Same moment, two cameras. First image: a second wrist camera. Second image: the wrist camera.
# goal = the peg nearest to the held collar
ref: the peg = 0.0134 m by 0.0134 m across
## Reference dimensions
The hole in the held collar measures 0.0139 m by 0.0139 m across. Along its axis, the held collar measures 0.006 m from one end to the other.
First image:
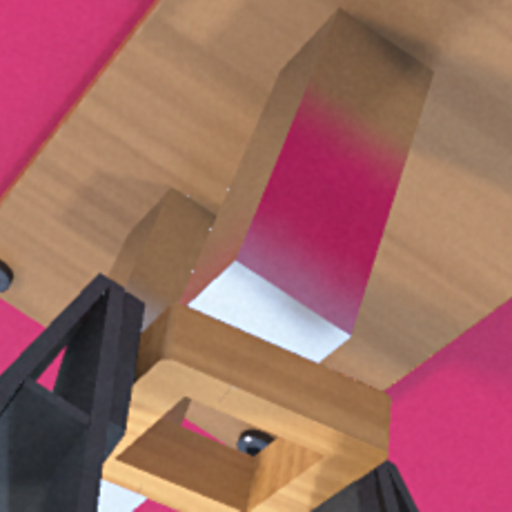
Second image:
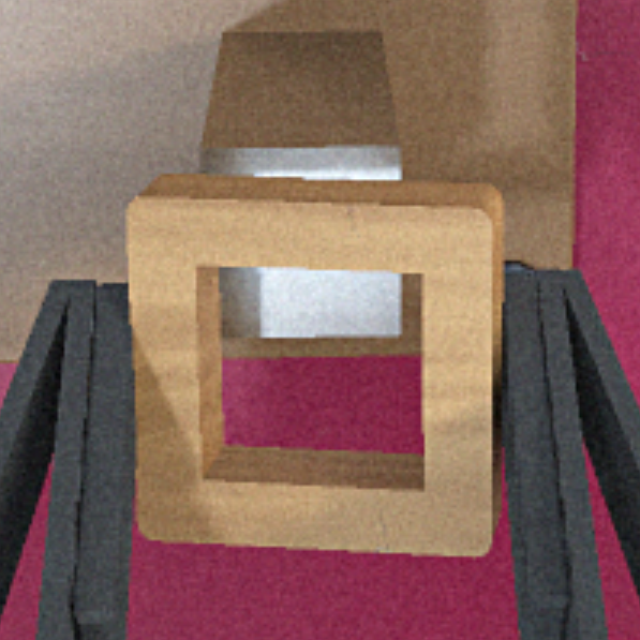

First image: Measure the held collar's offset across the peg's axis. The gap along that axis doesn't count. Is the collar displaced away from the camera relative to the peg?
No

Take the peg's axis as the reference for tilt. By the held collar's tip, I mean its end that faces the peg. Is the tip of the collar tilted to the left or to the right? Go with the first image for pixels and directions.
The tip is tilted to the left.

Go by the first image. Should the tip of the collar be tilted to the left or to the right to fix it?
The tip should be tilted to the right.

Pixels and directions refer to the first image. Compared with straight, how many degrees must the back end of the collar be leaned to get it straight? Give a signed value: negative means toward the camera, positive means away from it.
-3°
